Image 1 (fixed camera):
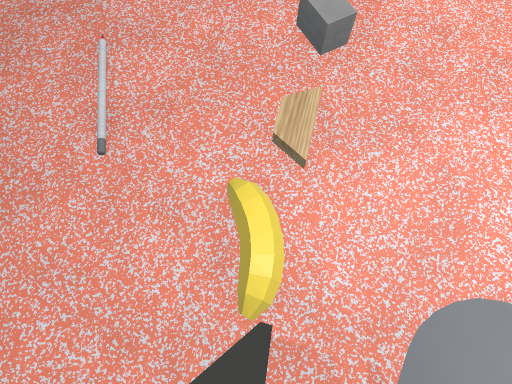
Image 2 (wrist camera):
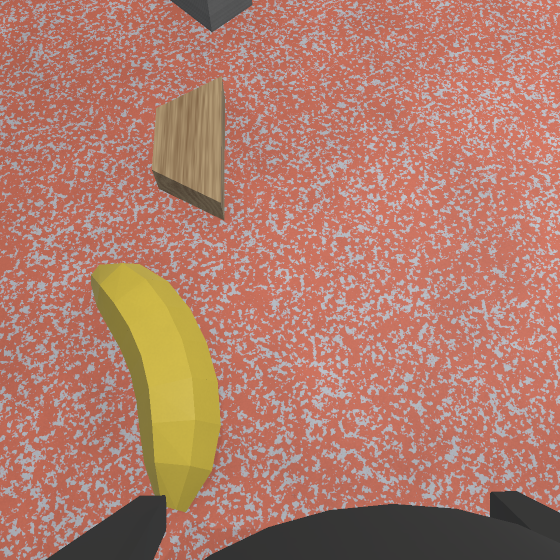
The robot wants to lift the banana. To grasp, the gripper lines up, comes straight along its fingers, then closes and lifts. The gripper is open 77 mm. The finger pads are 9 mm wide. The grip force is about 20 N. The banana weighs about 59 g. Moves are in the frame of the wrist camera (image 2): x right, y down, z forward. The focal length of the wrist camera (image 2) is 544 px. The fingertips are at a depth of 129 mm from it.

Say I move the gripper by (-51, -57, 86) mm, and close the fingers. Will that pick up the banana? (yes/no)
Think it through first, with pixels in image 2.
Open fingertips: (82, 276) and (276, 273)
Their height above the table: 39 mm
Way in: clear.
Between the pads: nothing. They close 10 mm short of it.
Answer: no

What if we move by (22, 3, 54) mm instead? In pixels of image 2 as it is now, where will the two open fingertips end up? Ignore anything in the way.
(265, 452) and (493, 450)

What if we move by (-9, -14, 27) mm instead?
(155, 421) and (422, 418)
